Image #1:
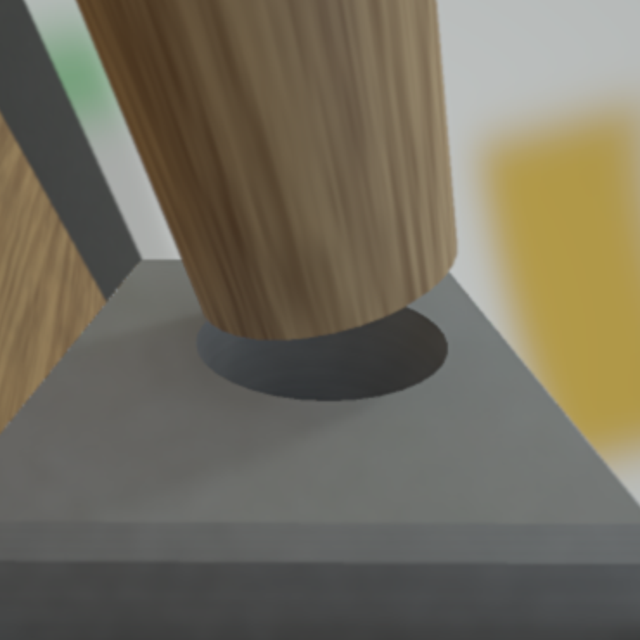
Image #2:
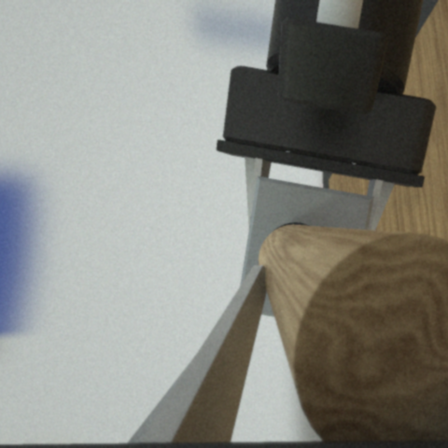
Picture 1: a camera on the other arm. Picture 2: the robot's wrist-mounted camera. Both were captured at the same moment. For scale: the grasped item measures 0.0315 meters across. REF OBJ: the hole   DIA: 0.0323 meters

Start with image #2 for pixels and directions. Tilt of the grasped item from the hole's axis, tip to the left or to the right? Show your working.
Tip at (293, 258)
50 mm back along its center line: (320, 280)
If it were straight, that would be at (274, 292)
The difference has a component of 46.1 px to the right
At about 3.42 px/mm, that's 46.1 / 3.42 = 13.5 mm
Its rear end leans asin(13.5 / 50) = 16° that way, so its tip points to the left
Answer: left

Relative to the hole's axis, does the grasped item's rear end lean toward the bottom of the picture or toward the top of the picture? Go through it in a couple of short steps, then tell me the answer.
Tip at (293, 258)
50 mm back along its center line: (320, 280)
If it were straight, that would be at (274, 292)
The difference has a component of 10.2 px toward the top of the picture
At about 3.36 px/mm, that's 10.2 / 3.36 = 3.0 mm
Its rear end leans asin(3.0 / 50) = 3° that way, so its tip points toward the bottom of the picture
Answer: up

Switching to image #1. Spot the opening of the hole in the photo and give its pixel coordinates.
(320, 334)

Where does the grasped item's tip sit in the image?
(323, 265)

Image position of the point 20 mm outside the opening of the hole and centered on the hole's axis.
(325, 173)

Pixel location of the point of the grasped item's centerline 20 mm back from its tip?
(280, 90)

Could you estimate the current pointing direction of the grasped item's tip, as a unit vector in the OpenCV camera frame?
[0.26, 0.79, 0.55]

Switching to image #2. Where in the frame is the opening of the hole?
(295, 254)

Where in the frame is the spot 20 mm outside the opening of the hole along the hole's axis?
(290, 263)

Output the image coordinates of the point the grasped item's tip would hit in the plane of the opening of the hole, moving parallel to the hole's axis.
(295, 254)

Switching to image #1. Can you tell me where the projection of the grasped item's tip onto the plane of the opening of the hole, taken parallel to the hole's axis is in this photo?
(320, 333)

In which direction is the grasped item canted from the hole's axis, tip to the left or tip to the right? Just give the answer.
right

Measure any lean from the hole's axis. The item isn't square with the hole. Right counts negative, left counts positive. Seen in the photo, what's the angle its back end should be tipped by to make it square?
-14°
